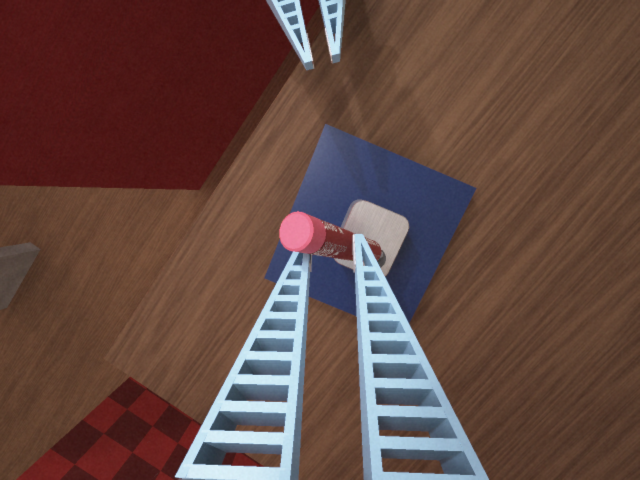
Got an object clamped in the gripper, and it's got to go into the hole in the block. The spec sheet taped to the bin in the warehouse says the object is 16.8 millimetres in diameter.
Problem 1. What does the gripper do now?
Swing the object's rear end 25 degrees right and 15 degrees down in the image, pivoting on its leading end. Move the object 4.9 mm left and 5.3 mm down in the image. Then guide it straight in.
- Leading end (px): [383, 255]
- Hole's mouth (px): [374, 258]
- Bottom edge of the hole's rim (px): [374, 269]
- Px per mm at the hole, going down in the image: 1.2
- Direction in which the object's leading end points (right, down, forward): [0.46, 0.12, 0.88]
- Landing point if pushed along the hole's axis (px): [380, 252]
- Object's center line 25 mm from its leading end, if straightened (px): [388, 262]
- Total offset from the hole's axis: 7.2 mm
